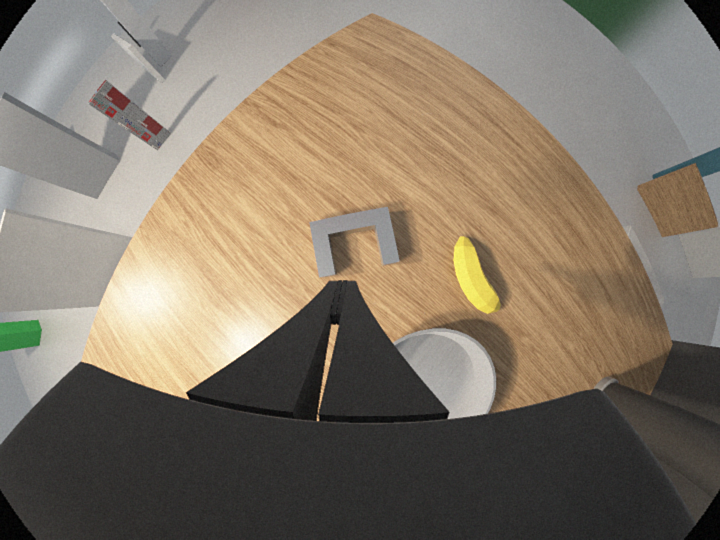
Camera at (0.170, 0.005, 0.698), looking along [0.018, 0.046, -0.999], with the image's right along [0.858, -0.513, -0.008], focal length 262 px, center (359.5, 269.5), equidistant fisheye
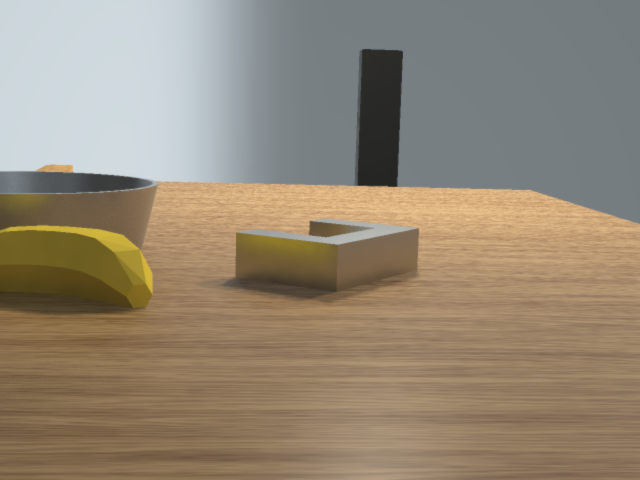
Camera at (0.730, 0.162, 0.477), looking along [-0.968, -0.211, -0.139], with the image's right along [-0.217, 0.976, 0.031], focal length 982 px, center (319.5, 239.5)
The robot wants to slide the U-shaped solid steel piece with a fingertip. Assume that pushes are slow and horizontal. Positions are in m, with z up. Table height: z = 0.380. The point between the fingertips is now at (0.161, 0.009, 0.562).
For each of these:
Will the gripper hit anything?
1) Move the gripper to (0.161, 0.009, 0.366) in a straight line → Yes
